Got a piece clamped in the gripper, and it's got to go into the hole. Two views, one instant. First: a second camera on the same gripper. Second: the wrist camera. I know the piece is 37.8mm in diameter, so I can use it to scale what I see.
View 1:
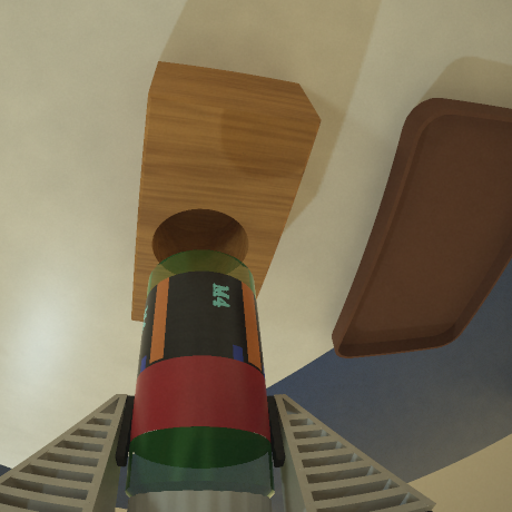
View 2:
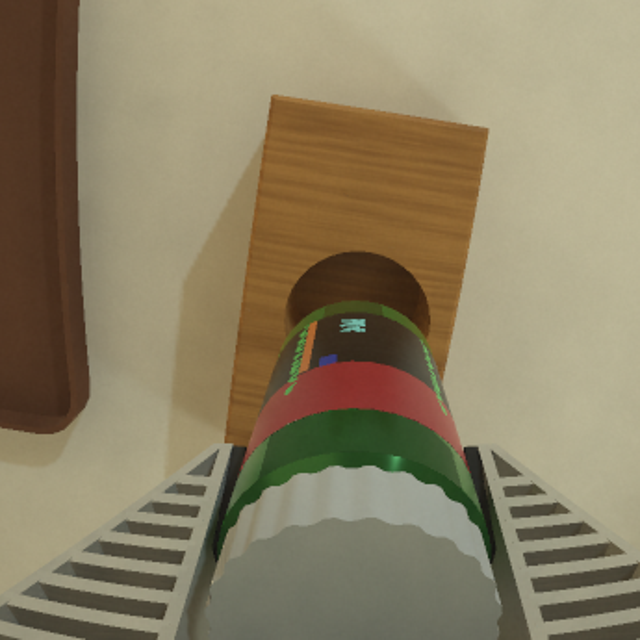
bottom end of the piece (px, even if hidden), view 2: (355, 373)
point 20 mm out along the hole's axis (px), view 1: (200, 283)
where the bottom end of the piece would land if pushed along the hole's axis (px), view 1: (201, 237)
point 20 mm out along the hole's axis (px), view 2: (357, 346)
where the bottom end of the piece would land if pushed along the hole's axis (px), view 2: (355, 340)
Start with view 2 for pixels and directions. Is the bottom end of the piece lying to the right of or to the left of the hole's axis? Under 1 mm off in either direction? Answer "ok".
ok
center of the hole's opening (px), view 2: (357, 322)
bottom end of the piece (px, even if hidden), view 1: (201, 283)
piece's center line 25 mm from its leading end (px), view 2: (355, 417)
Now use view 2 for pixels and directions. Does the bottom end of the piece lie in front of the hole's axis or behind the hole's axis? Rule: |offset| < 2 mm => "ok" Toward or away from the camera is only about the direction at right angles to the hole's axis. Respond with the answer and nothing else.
behind
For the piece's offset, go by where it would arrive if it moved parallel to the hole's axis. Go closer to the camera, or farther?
Closer.
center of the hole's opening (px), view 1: (200, 247)
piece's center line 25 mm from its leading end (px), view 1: (201, 341)
